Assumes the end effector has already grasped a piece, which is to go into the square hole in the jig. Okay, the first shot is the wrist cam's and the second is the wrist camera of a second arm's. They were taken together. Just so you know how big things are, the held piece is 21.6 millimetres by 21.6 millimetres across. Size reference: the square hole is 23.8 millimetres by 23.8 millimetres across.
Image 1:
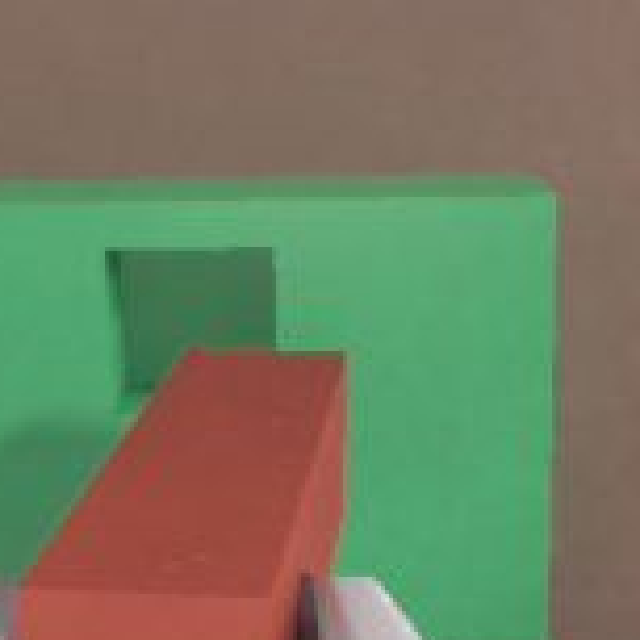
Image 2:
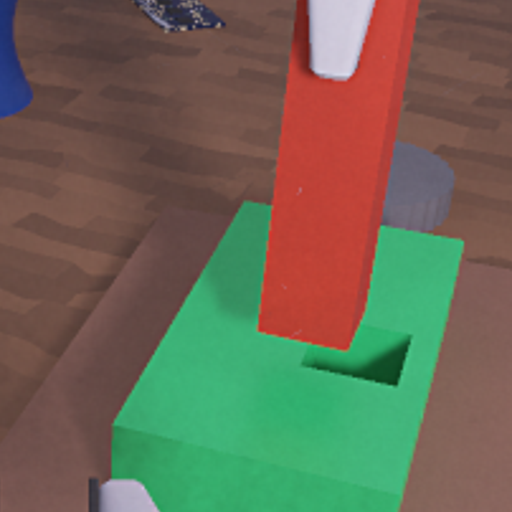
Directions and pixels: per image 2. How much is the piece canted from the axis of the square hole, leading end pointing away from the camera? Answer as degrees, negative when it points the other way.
-5

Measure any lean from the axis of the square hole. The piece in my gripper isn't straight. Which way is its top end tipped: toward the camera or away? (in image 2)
Away from the camera.

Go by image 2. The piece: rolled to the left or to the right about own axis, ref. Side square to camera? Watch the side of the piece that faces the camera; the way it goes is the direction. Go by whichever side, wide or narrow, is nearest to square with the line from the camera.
Left

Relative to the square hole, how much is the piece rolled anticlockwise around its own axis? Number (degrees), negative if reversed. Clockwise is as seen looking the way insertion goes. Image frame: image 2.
-1

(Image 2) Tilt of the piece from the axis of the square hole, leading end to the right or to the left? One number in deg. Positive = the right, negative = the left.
0

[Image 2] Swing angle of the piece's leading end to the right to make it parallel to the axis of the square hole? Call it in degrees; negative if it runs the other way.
0

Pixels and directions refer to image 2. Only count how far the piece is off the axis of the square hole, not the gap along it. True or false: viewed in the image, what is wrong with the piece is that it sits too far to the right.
False

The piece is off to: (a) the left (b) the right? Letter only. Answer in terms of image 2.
a

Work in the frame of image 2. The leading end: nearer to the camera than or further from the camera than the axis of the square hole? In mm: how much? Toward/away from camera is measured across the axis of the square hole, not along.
Nearer, 9.4 mm

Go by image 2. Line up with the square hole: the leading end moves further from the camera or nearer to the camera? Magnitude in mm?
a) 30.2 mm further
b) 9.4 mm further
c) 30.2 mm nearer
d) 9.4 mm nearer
b
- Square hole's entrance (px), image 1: [191, 332]
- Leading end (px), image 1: [266, 428]
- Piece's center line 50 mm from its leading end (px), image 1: [213, 549]
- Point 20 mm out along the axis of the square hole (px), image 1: [180, 363]
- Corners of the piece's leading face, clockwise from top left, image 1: [186, 347], [347, 352], [345, 507], [187, 501]
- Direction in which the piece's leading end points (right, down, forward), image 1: [0.13, -0.24, 0.96]
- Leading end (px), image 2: [312, 321]
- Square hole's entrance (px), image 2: [357, 350]
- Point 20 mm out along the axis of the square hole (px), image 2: [368, 282]
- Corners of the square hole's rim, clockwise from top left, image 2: [320, 315], [412, 334], [397, 387], [300, 365]
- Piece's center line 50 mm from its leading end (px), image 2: [341, 122]
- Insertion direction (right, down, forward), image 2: [-0.01, 0.82, 0.58]
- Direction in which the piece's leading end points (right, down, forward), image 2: [-0.03, 0.86, 0.51]
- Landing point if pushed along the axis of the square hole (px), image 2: [306, 364]
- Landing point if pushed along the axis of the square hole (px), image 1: [269, 404]

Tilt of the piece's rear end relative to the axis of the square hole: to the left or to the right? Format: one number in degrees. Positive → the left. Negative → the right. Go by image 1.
5

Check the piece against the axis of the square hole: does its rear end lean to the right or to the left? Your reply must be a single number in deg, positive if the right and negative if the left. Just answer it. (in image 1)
-5
